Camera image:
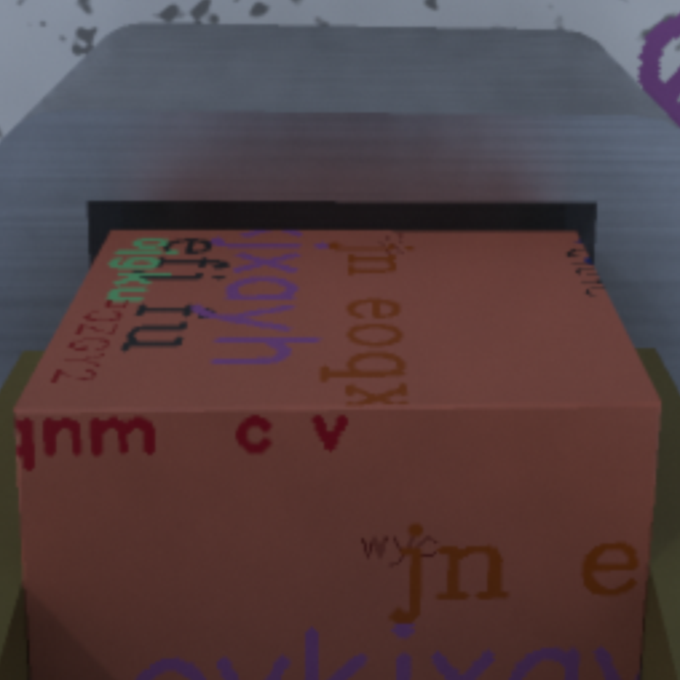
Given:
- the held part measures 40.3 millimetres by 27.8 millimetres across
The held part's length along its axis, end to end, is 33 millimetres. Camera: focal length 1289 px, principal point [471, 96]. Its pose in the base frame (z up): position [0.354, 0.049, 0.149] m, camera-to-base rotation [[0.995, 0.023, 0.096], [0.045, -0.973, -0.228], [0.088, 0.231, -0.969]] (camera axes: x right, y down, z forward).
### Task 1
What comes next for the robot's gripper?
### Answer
It's lined up and straight, so guide it straight in.
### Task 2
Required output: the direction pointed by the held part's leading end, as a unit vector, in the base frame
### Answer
[0.00, 0.00, -1.00]
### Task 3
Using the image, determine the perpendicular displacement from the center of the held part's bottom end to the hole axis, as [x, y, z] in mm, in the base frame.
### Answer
[-0.1, 0.6, 0.0]
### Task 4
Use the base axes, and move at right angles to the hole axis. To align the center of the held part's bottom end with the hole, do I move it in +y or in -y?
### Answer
+y
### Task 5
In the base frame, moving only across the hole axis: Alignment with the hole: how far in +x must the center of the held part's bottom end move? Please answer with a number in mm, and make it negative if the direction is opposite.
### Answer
-0.1
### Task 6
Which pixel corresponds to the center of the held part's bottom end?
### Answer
[346, 376]
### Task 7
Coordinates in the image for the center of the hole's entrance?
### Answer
[344, 369]
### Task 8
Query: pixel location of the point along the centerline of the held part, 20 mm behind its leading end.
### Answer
[344, 495]
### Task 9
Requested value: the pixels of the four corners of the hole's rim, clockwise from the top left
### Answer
[87, 200], [597, 202], [578, 522], [99, 532]
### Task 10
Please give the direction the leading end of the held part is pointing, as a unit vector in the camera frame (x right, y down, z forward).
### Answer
[-0.09, -0.23, 0.97]
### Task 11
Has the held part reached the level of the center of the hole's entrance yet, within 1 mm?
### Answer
Yes
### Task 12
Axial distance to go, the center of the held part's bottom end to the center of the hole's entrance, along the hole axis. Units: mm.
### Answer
0.2 mm
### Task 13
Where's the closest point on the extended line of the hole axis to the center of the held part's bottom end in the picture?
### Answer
[344, 370]
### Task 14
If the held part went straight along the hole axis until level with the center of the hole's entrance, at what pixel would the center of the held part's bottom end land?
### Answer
[346, 375]
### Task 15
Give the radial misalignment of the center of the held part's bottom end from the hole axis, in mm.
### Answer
0.6
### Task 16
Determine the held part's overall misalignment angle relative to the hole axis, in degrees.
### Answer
0
